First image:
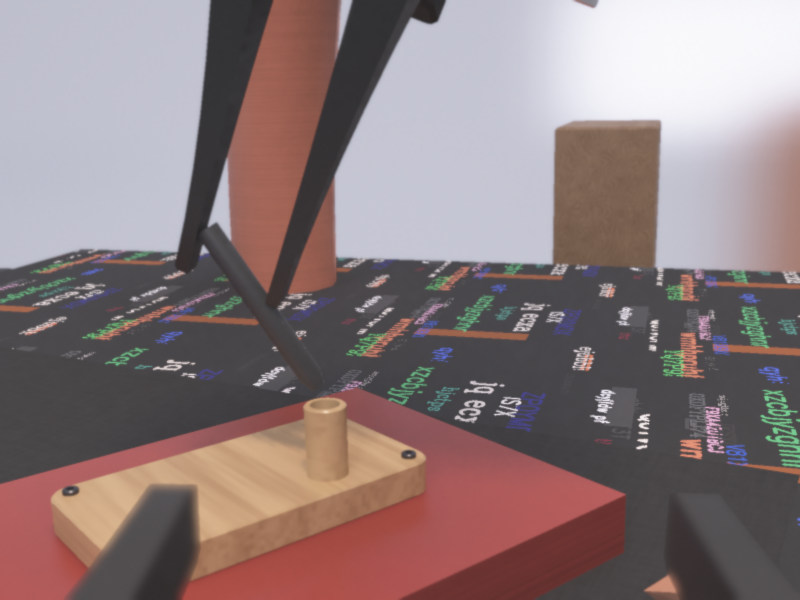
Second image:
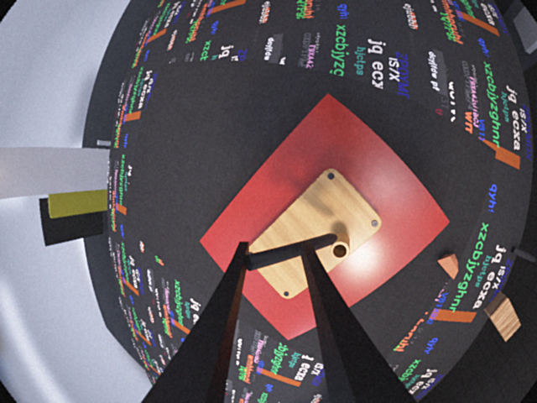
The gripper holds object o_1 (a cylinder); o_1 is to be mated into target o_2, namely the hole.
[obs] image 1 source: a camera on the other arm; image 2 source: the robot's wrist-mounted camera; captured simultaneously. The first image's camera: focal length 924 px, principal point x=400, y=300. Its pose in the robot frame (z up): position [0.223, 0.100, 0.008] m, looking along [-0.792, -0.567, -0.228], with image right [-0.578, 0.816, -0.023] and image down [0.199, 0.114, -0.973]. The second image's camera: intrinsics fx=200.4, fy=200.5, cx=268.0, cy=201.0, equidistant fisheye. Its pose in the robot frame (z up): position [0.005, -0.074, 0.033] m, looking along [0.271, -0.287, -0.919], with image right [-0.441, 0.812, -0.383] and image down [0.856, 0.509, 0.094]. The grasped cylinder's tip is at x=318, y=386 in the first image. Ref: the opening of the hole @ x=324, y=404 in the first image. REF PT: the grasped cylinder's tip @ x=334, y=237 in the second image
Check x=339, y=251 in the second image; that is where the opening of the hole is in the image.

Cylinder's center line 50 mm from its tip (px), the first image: x=215, y=240
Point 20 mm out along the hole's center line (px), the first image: x=321, y=333
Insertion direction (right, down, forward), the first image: [0.02, 0.97, 0.23]
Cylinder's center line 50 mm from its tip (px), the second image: x=256, y=260
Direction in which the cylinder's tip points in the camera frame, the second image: [0.82, -0.07, 0.57]
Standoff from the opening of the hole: 2.2 mm
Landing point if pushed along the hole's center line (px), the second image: x=335, y=236
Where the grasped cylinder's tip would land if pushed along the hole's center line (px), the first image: x=318, y=393
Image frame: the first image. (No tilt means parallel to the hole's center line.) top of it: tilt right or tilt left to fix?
right
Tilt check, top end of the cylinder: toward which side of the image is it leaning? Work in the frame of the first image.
Left
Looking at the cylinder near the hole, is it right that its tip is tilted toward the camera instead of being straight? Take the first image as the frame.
Yes
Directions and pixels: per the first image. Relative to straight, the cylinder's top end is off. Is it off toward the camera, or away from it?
away
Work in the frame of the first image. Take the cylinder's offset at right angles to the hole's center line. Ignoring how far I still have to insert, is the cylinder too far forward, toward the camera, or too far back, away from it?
It's too far back.
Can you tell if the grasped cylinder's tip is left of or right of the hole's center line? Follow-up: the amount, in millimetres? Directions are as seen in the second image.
Left, 4.4 mm
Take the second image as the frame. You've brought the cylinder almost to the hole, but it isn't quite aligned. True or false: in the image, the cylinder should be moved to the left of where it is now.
False
